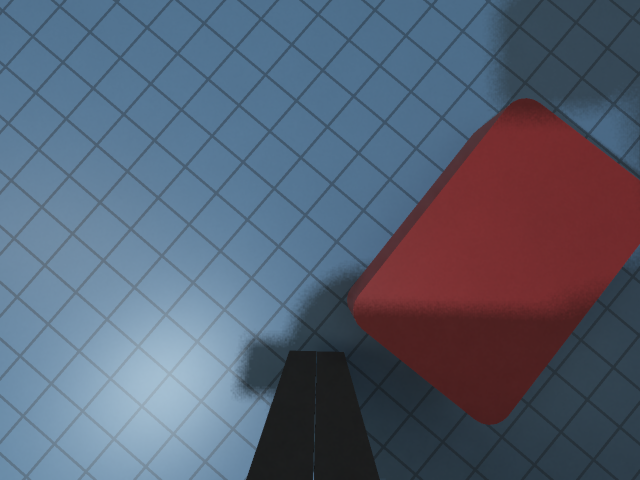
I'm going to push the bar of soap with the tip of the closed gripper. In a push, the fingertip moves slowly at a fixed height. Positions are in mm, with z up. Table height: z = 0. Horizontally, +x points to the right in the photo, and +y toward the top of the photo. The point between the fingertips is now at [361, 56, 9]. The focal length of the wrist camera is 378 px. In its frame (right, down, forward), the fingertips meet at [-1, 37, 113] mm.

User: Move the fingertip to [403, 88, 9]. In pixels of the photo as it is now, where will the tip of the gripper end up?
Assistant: [454, 256]

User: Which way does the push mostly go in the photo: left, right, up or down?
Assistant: right

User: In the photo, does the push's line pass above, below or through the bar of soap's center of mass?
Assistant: Above it

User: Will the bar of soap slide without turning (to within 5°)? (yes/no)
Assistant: no
